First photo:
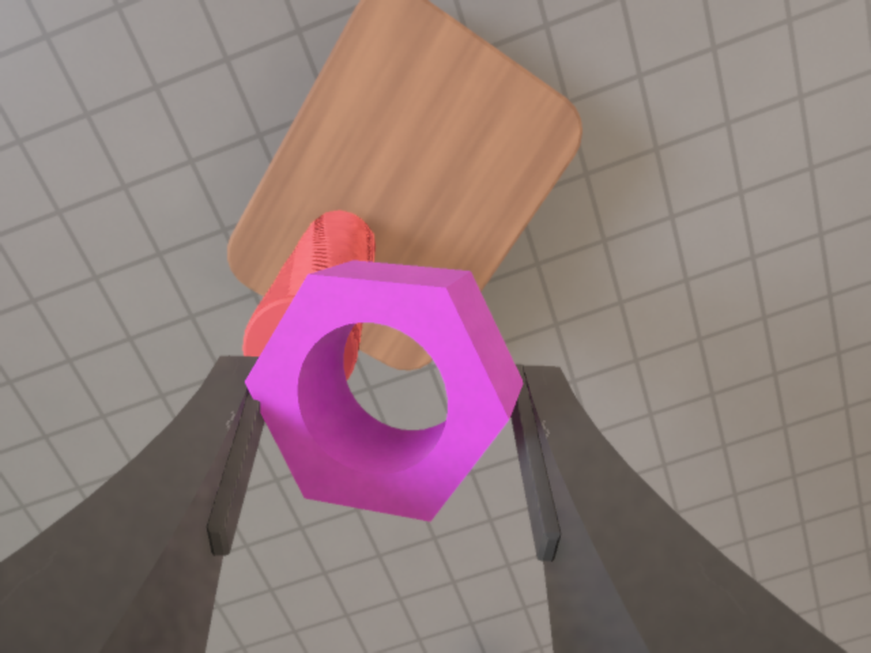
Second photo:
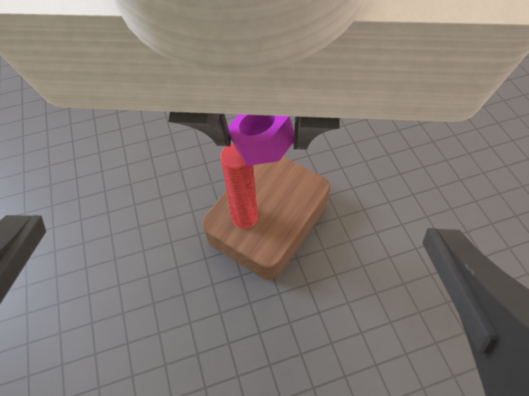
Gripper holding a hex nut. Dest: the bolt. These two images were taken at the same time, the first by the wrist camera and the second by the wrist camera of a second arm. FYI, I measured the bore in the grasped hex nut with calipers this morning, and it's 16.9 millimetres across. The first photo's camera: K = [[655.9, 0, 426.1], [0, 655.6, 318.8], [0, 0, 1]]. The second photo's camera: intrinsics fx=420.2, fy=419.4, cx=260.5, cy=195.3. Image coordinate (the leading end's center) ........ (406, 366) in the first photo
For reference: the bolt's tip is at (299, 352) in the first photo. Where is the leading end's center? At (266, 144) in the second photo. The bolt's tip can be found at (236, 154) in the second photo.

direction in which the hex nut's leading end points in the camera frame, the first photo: [0.25, -0.19, 0.95]
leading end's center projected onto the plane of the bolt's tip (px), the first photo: (405, 345)
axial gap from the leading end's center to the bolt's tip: 6.8 mm
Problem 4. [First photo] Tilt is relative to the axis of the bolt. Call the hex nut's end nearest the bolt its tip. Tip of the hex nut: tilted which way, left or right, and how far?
18° to the right
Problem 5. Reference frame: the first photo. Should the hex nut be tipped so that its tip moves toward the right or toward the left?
Its tip should move toward the left.
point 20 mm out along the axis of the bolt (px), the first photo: (272, 425)
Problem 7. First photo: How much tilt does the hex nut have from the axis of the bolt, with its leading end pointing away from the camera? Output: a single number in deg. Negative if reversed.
5
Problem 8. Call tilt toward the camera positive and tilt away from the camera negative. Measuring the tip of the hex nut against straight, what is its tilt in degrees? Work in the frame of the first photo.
-5°
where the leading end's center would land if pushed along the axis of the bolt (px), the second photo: (266, 153)
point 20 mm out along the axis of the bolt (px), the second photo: (232, 126)
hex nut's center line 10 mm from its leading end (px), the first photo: (381, 389)
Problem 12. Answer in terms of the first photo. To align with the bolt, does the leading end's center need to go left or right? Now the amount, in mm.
13.9 mm left
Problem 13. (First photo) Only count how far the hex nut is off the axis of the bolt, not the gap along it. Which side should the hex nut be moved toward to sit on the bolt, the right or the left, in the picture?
left
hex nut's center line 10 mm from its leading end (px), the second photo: (259, 128)
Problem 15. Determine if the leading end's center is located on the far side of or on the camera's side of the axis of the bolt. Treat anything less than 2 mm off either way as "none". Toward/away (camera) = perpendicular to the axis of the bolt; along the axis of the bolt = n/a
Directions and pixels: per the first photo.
camera's side
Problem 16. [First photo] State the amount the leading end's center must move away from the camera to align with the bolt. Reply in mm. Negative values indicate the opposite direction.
3.6
